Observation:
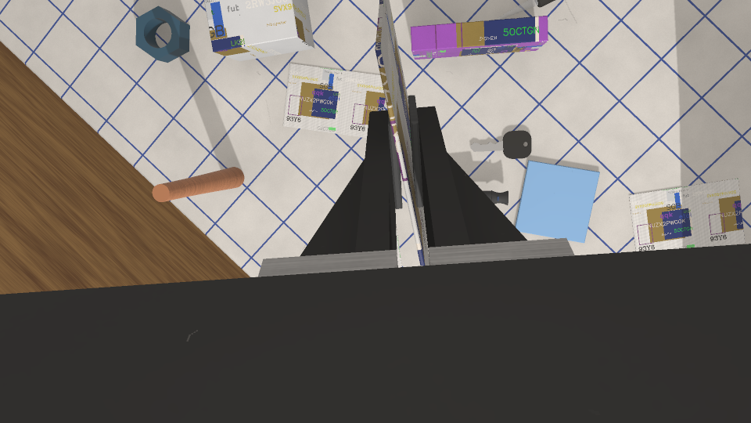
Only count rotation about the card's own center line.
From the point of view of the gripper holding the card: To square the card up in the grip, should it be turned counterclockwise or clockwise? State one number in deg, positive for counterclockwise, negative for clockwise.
-7
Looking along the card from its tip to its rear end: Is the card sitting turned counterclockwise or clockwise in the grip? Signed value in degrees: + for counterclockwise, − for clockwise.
-7
